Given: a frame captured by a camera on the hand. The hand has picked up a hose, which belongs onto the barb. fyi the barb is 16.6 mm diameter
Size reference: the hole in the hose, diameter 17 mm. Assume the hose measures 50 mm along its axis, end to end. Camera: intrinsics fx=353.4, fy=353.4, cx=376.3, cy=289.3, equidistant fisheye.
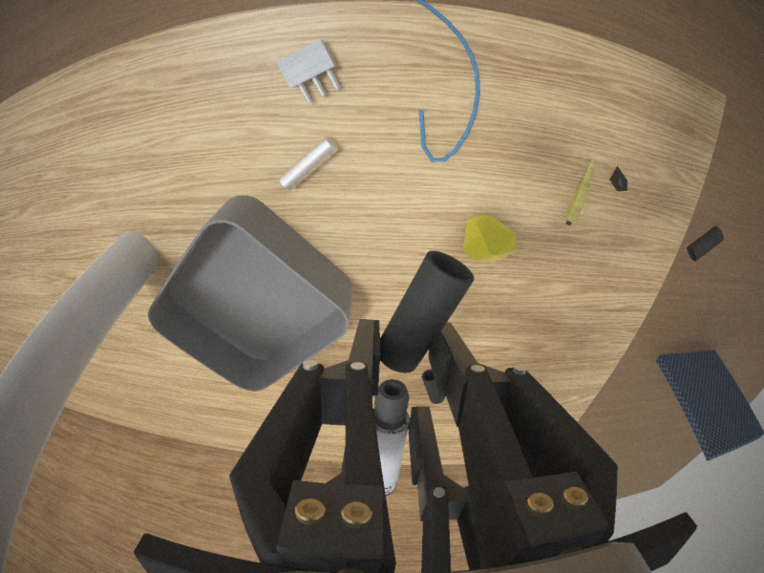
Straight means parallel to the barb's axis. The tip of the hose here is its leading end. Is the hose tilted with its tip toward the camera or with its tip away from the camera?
It's tilted 4° with its tip toward the camera.
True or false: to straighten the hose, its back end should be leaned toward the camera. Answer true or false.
true
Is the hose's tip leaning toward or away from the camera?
It's leaning toward the camera.
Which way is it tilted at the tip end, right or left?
left
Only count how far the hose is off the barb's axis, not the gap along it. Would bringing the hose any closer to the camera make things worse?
No
